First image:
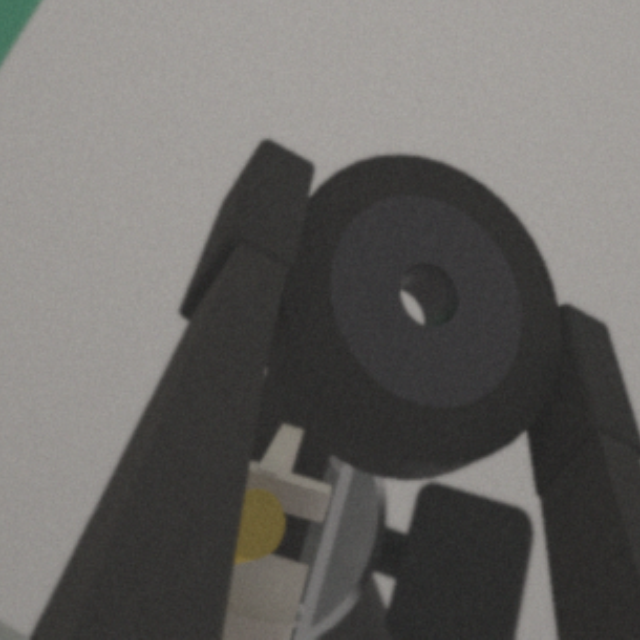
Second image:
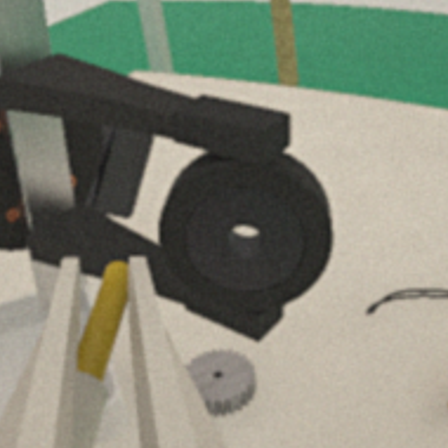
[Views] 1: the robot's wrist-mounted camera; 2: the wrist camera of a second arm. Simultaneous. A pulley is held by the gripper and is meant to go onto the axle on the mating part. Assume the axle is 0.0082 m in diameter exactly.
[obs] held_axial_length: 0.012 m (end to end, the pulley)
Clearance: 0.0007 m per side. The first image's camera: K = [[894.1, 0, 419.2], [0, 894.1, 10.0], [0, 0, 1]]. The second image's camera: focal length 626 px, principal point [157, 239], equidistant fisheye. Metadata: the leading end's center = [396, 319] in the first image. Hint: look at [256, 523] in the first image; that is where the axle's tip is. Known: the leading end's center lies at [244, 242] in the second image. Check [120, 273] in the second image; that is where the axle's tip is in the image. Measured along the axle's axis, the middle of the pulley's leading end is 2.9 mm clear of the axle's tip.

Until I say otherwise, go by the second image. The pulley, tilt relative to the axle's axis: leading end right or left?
Left

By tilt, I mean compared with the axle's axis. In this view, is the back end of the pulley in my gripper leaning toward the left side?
No

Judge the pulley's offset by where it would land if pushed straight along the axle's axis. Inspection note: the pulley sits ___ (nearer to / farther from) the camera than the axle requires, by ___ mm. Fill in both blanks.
Nearer to, 16.8 mm

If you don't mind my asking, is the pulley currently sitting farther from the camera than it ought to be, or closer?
closer

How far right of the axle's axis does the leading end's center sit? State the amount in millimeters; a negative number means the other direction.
30.2

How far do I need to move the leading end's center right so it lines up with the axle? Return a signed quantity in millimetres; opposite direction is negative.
-30.2

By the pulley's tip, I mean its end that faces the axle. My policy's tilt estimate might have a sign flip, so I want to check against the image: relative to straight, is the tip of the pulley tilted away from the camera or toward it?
The tip is tilted toward the camera.

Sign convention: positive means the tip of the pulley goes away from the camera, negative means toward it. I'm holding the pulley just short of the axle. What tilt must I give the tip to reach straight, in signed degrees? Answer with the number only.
3

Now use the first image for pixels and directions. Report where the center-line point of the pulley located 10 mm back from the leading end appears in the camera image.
[425, 297]

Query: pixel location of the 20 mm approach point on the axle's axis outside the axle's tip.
[316, 503]

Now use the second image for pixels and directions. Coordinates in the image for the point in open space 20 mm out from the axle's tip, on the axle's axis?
[134, 232]

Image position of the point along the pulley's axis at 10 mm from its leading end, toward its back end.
[247, 223]

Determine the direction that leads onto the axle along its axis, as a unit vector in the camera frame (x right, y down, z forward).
[-0.16, 0.57, -0.81]

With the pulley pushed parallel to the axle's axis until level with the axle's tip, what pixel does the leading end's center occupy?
[243, 249]

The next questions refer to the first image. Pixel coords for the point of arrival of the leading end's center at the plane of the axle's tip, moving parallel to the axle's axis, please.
[388, 324]
